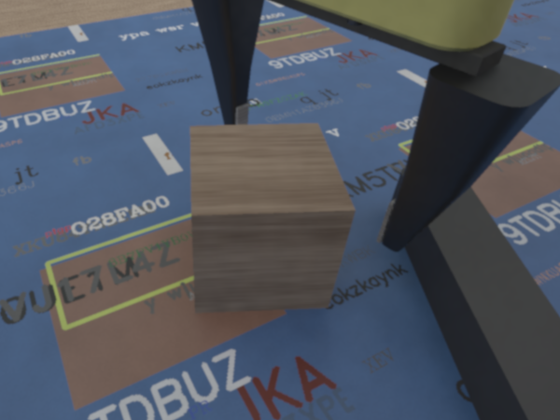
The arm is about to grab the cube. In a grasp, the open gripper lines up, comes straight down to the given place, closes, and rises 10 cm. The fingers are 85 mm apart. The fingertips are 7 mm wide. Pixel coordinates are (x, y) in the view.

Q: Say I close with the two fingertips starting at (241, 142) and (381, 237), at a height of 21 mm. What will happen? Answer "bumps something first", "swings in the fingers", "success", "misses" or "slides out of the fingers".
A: slides out of the fingers
